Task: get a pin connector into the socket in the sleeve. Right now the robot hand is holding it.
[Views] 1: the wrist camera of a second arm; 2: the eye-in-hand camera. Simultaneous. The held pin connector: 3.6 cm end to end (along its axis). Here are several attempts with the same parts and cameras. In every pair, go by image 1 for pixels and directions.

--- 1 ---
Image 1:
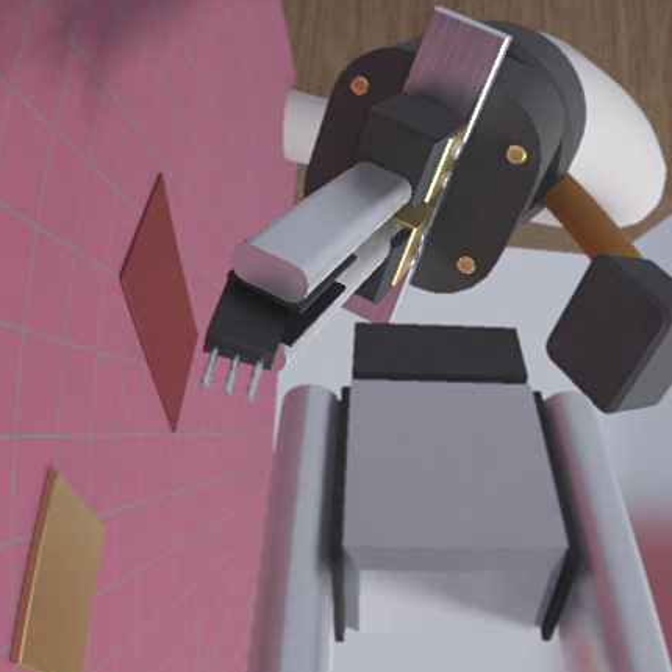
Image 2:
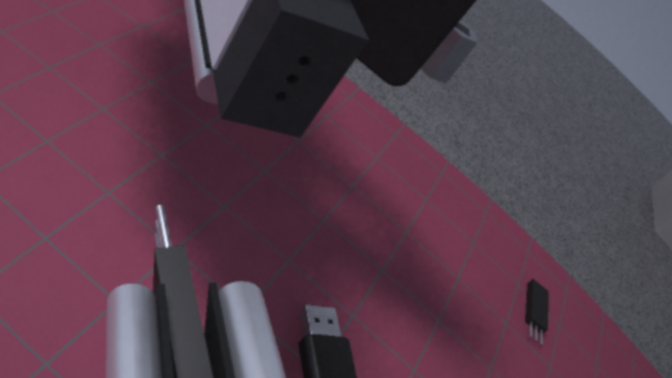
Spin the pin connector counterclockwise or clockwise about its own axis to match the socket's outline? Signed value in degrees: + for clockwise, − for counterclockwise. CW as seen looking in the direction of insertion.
16.0
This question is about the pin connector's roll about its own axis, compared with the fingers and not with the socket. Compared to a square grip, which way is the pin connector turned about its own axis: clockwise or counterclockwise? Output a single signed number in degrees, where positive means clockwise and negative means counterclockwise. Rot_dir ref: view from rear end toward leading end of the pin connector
-0.1
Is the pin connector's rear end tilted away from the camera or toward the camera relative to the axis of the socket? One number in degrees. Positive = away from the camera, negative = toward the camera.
-5.2
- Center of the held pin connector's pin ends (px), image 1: (225, 393)
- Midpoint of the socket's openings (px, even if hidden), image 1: (432, 367)
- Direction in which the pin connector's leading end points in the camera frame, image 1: [-0.04, 0.69, -0.72]

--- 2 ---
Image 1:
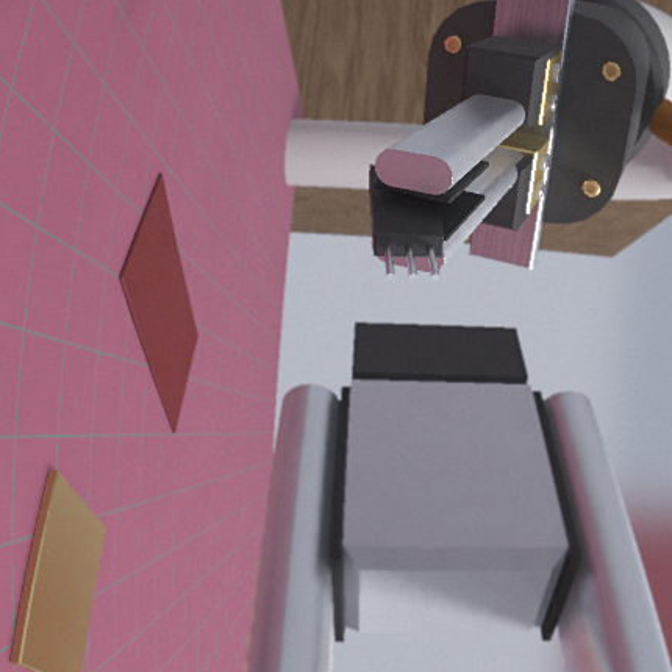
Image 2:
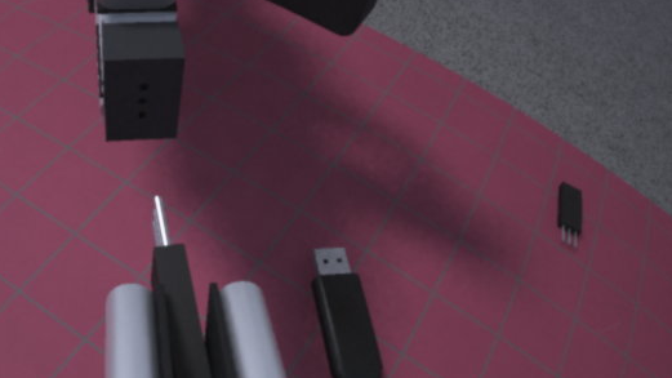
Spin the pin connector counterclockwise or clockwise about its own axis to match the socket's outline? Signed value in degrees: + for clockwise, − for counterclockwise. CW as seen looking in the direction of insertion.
0.4
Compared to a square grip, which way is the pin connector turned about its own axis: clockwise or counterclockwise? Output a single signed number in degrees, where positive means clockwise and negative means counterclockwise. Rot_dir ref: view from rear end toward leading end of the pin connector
0.4
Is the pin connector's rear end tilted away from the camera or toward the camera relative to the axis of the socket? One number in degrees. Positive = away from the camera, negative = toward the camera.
-4.1
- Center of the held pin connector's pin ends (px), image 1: (413, 277)
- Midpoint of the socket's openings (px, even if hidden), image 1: (432, 367)
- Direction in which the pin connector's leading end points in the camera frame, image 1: [0.09, 0.68, -0.72]

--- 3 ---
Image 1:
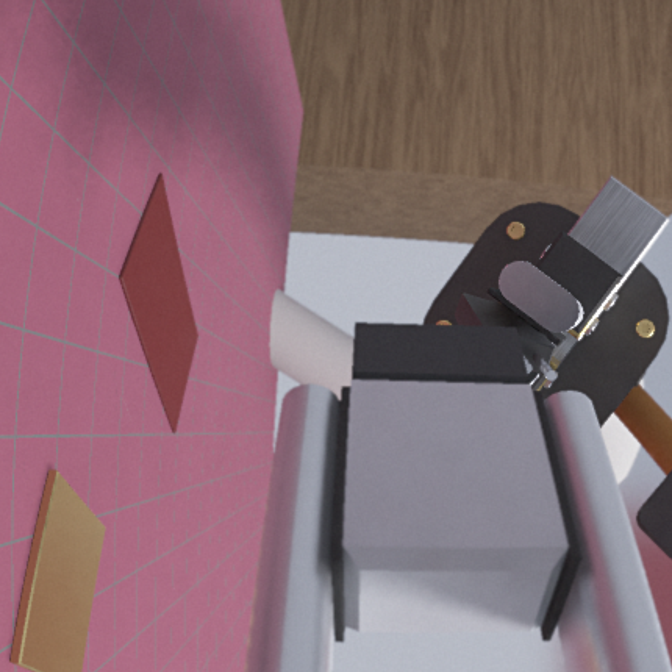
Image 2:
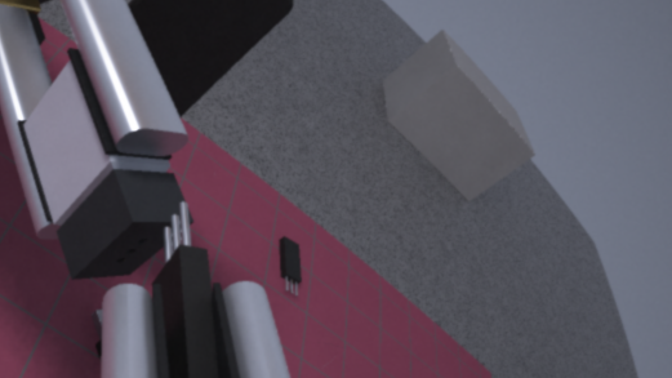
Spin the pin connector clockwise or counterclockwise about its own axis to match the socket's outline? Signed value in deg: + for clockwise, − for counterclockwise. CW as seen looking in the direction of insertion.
14.4
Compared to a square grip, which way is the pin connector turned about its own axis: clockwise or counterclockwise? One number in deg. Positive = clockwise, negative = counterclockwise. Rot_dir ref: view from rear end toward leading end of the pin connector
18.5
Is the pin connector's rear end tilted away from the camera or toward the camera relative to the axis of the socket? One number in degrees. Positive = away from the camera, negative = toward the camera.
20.6
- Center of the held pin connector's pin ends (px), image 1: (527, 368)
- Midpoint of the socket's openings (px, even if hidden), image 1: (432, 367)
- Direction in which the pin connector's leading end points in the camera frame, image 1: [0.06, 0.31, -0.95]

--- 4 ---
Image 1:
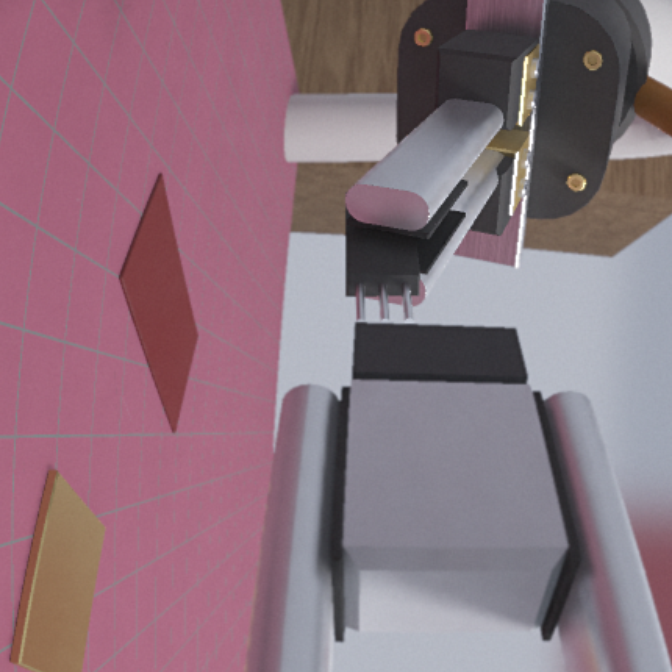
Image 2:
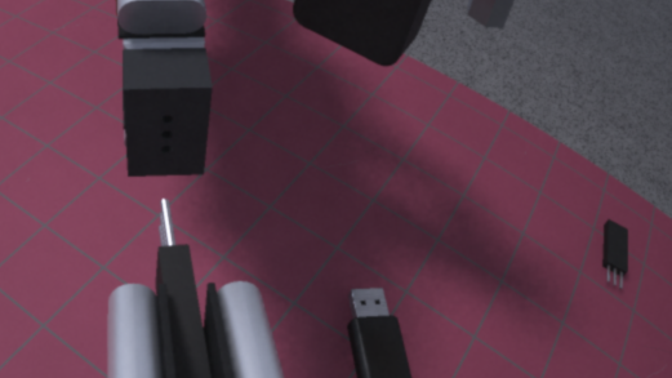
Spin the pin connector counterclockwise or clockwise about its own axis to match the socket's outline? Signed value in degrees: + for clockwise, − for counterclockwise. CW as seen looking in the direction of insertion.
-1.8
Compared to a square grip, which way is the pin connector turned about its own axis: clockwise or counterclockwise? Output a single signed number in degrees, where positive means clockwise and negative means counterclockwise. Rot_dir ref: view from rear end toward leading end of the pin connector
0.1
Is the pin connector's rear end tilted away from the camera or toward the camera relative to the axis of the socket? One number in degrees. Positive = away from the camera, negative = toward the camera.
-4.5
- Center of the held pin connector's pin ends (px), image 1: (385, 322)
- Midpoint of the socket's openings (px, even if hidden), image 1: (432, 367)
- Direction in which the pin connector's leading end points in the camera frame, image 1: [0.08, 0.69, -0.72]
